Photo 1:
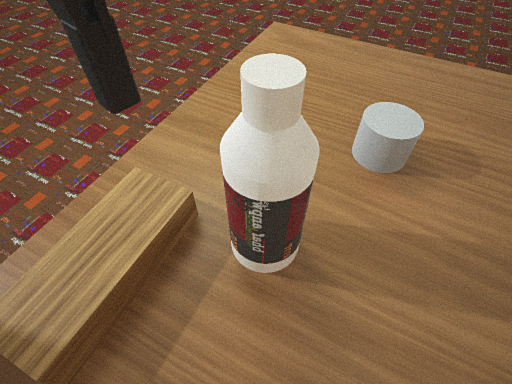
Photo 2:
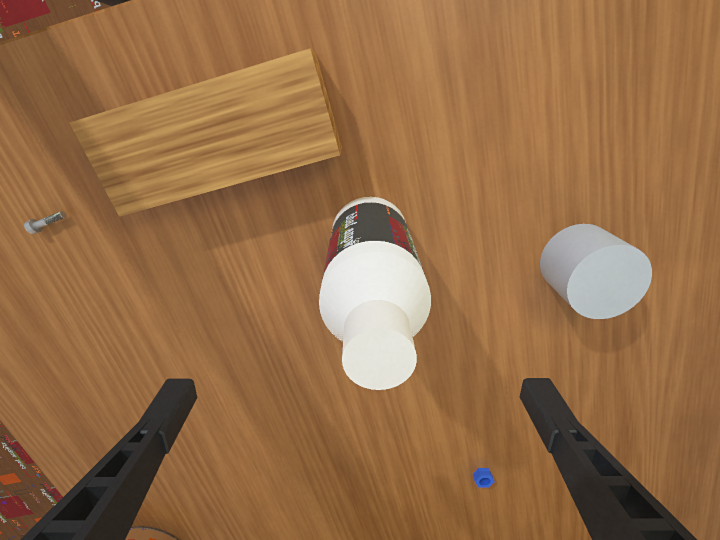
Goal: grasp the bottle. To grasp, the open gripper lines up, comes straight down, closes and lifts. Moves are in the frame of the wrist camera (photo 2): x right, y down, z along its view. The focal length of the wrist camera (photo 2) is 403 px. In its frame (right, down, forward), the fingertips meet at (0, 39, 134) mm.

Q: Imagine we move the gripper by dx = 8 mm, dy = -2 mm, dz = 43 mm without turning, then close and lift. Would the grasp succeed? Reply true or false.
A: false

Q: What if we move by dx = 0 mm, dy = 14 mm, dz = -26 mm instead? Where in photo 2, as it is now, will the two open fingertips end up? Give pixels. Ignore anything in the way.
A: (157, 470) and (558, 469)

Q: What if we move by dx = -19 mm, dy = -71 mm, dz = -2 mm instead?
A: (134, 172) and (463, 172)
